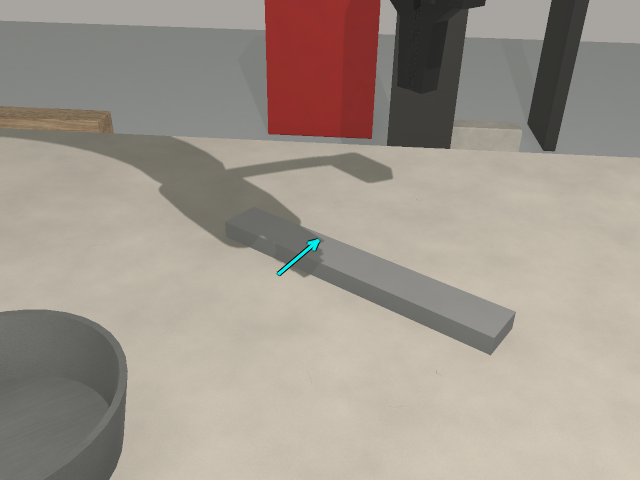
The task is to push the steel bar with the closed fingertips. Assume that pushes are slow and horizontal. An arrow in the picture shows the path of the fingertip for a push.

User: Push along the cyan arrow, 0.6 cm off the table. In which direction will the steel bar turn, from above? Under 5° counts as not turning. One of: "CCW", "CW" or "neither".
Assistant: CW
